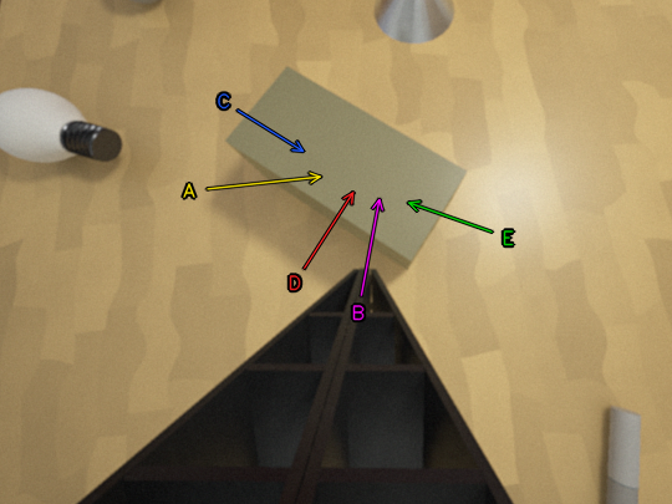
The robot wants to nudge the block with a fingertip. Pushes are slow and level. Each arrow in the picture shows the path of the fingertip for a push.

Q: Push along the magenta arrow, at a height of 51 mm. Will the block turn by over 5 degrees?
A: Yes
